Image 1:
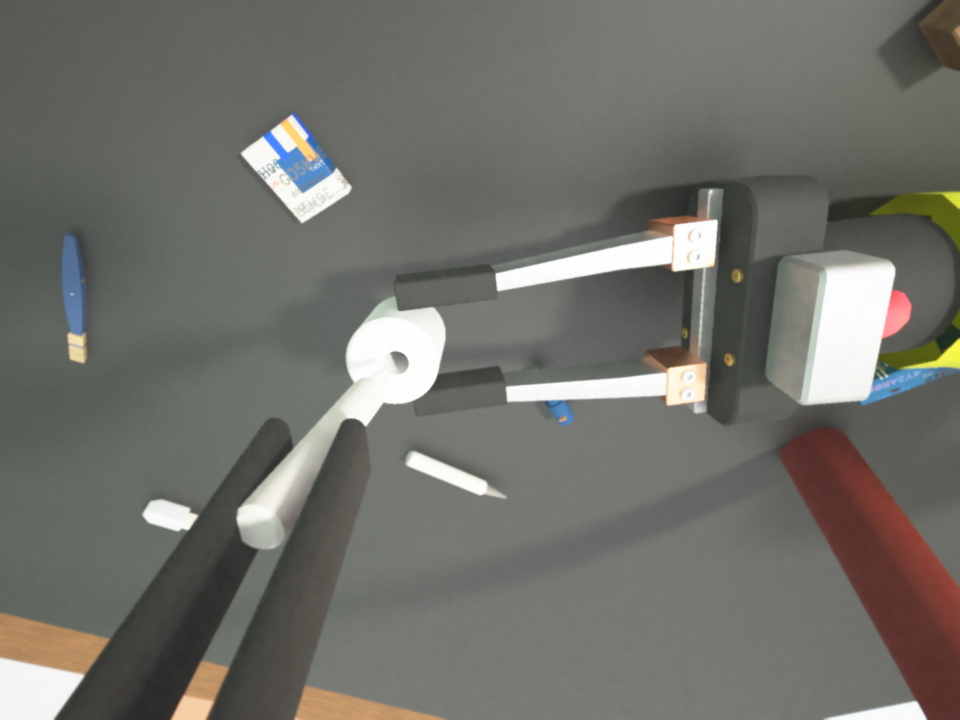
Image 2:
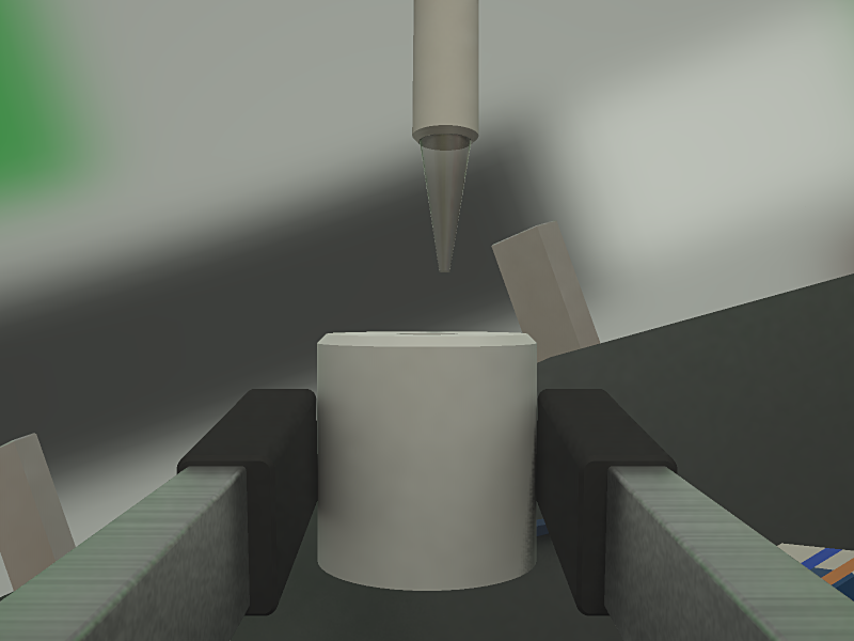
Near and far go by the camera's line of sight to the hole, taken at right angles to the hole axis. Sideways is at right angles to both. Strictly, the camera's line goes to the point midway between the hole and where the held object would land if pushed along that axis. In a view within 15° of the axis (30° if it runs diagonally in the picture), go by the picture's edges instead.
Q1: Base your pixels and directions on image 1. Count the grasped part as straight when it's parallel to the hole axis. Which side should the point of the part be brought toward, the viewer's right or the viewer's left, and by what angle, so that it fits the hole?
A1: The viewer's left, 6°

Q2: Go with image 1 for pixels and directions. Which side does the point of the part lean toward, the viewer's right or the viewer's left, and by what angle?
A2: The viewer's right, 6°

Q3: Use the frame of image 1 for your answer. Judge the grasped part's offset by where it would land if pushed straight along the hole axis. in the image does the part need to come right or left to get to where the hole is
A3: right

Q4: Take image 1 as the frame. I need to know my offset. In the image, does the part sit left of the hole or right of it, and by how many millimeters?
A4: Left of it, 1.4 mm

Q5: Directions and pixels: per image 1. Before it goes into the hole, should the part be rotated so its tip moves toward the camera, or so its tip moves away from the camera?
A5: It should be rotated so its tip moves away from the camera.

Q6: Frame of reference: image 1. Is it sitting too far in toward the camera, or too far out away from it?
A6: Too far in toward the camera

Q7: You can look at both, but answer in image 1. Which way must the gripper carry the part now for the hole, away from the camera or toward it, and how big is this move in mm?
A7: Away from the camera, 2.3 mm.
